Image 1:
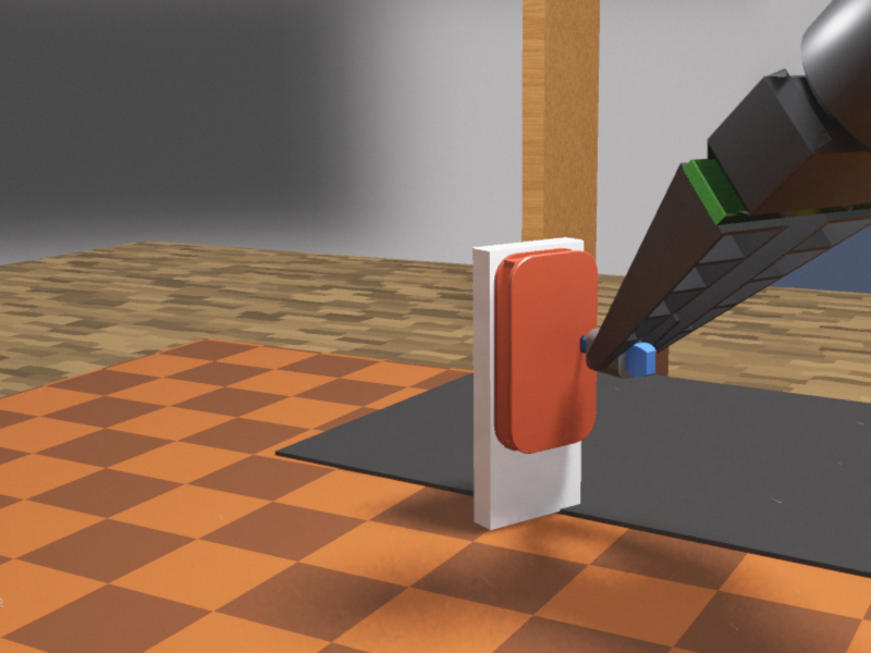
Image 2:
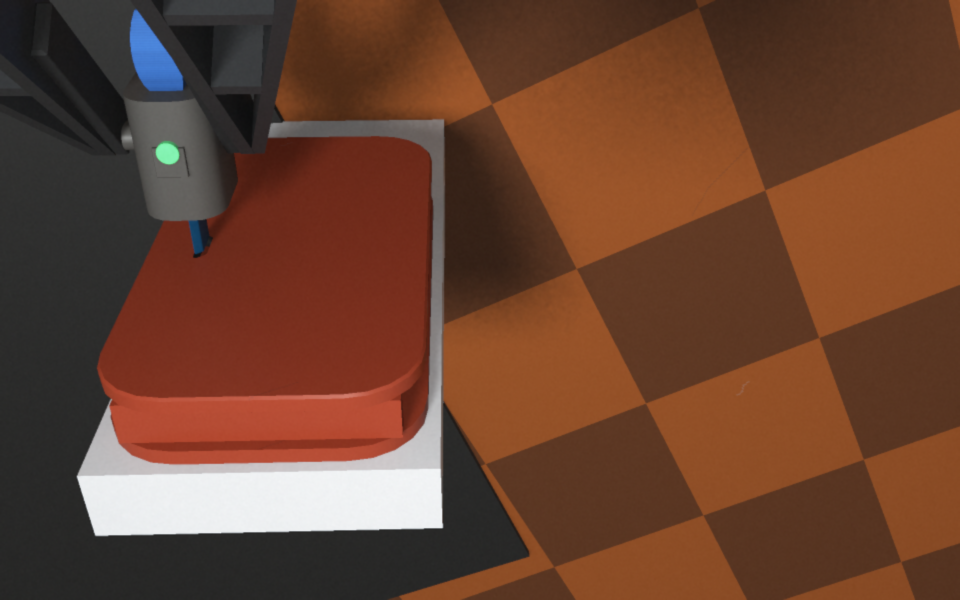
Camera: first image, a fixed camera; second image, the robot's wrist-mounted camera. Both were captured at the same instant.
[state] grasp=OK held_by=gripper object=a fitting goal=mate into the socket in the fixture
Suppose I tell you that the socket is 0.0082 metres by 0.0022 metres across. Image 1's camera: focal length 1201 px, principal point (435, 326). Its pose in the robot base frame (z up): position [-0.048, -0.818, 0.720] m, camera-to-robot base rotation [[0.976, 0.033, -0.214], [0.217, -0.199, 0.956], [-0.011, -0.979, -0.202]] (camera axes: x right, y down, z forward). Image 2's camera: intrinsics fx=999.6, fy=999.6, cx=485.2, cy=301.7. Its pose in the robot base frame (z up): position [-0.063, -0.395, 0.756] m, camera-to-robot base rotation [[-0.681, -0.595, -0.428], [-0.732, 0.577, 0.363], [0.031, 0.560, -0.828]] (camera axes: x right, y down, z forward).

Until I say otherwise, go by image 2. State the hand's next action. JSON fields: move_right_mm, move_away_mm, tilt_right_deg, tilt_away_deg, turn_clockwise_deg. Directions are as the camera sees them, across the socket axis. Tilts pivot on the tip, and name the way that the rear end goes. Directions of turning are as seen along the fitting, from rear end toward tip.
{"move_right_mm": 0.0, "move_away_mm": 0.0, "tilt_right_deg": 0, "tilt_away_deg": 0, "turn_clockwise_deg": 0}
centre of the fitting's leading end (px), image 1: (582, 344)
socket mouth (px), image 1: (581, 344)
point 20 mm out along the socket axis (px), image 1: (613, 352)
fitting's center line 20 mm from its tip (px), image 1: (613, 353)
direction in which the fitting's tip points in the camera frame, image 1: [-0.56, -0.16, 0.81]
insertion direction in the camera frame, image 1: [-0.57, -0.16, 0.81]
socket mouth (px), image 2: (203, 245)
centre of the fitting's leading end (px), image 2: (202, 243)
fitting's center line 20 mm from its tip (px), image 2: (183, 137)
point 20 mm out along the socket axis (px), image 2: (184, 139)
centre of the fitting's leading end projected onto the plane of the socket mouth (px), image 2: (203, 245)
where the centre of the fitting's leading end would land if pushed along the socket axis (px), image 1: (581, 344)

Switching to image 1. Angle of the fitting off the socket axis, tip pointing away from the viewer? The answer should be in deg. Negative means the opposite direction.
0
